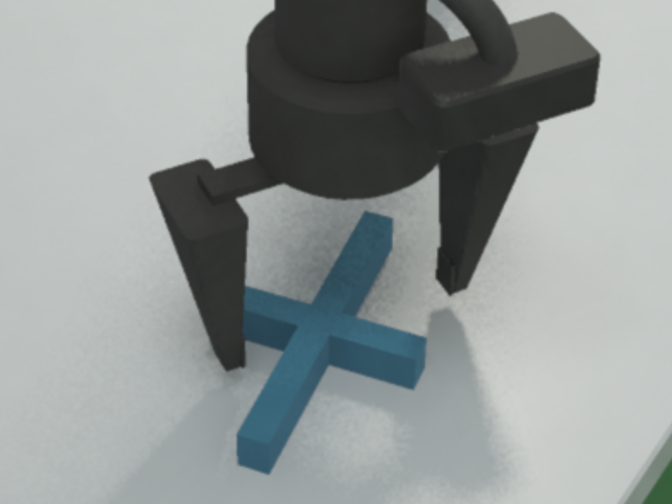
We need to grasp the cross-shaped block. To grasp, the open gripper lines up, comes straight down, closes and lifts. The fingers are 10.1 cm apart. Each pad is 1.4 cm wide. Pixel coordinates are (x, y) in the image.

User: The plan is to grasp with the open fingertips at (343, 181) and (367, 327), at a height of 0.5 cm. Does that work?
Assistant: No.
